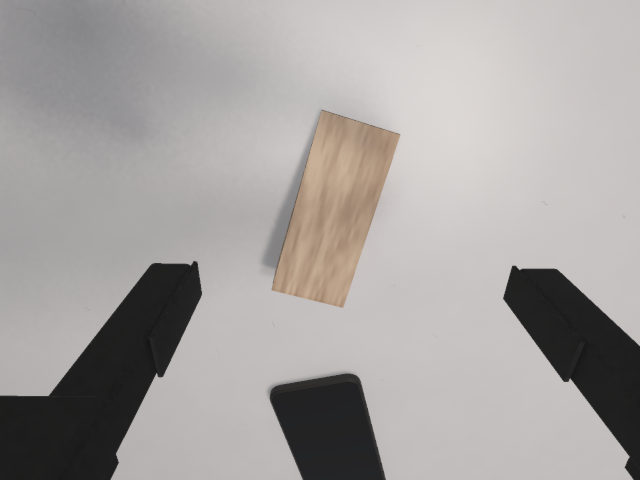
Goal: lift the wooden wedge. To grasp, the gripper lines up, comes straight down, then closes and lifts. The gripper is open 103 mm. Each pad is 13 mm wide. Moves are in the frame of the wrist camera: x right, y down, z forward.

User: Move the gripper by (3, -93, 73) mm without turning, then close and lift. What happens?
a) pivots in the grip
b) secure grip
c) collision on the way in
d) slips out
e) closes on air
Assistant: e
